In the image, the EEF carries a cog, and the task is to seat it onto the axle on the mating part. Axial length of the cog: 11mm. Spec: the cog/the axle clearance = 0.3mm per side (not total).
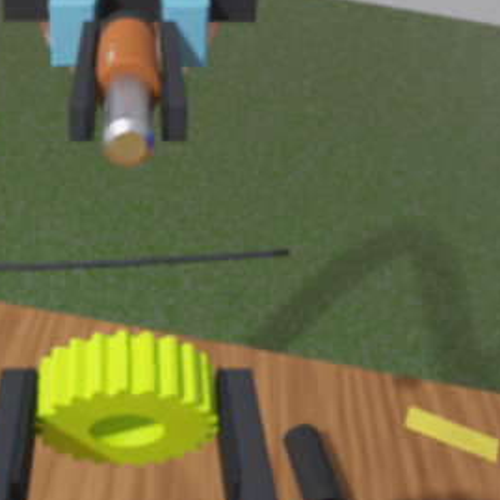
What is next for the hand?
Swing the cog's rear end 21° toward the viewer, pivoting on its leading end. Move the cog 0.7 mm to the right and 13.9 mm toward the viewer. Then push it straight on.
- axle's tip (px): (128, 146)
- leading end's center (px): (125, 376)
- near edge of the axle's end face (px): (128, 130)
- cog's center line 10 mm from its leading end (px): (126, 427)
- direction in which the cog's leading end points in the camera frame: [-0.02, -0.81, 0.58]
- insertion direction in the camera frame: [-0.01, -0.55, 0.84]
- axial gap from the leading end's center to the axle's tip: 69.5 mm
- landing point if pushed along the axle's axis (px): (126, 196)
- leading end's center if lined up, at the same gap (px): (129, 315)
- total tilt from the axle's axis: 22°
